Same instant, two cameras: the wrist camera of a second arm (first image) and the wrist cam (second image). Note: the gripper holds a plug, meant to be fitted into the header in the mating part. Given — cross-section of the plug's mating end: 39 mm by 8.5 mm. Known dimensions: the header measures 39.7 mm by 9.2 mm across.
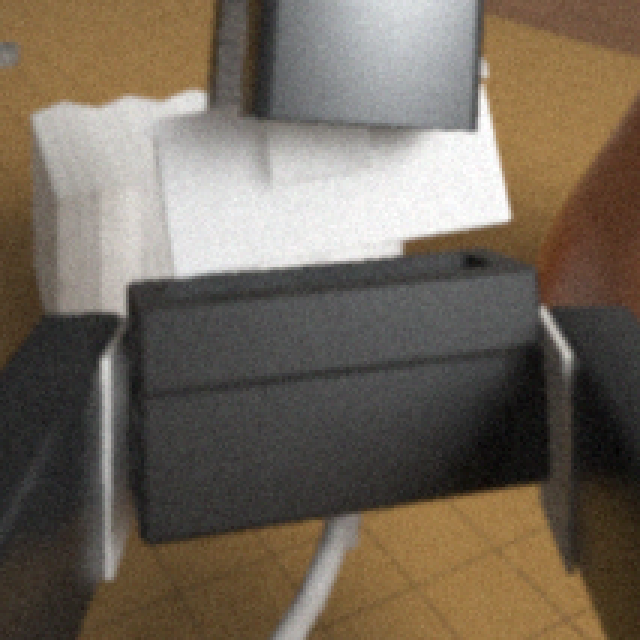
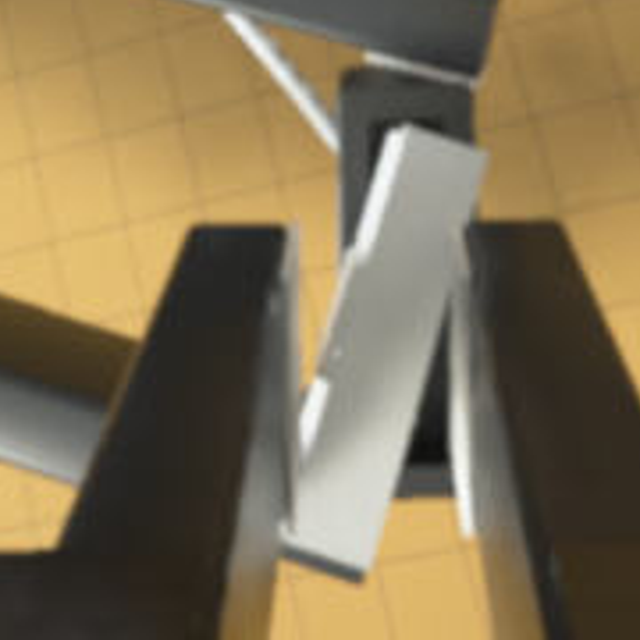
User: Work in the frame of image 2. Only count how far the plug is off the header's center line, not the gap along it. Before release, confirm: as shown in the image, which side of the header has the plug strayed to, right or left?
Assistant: Left

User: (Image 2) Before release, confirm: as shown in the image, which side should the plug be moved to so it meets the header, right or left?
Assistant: Right

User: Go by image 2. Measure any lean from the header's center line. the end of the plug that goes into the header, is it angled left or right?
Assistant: left

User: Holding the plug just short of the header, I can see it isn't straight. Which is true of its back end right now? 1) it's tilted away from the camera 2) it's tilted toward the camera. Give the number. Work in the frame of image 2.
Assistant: 2

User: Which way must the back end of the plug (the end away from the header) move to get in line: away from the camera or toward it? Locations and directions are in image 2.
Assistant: Away from the camera

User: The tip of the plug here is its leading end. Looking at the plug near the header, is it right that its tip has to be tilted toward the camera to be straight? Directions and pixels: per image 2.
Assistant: Yes

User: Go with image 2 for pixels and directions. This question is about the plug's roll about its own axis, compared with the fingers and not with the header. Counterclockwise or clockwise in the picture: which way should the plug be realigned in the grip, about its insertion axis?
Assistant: counterclockwise

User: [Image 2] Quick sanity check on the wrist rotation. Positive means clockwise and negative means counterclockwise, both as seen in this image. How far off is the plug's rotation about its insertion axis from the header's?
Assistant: 19°
